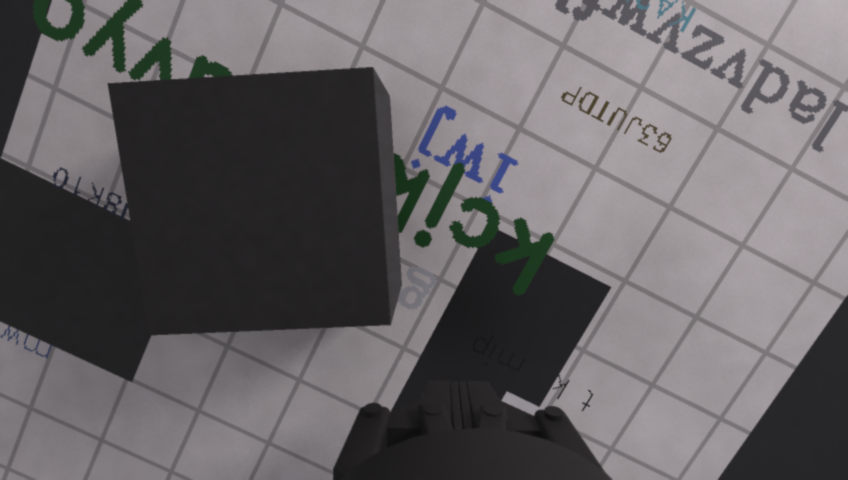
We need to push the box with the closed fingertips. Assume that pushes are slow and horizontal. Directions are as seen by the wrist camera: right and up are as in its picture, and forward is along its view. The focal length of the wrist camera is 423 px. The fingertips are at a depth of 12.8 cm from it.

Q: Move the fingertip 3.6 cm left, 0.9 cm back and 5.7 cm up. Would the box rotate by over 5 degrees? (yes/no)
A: yes

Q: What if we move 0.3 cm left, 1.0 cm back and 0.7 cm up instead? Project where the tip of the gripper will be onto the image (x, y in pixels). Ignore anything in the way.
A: (450, 404)

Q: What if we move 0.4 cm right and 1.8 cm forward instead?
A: (463, 391)

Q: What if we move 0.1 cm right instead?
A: (459, 413)

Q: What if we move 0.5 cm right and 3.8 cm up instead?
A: (474, 287)

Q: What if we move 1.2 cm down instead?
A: (457, 453)
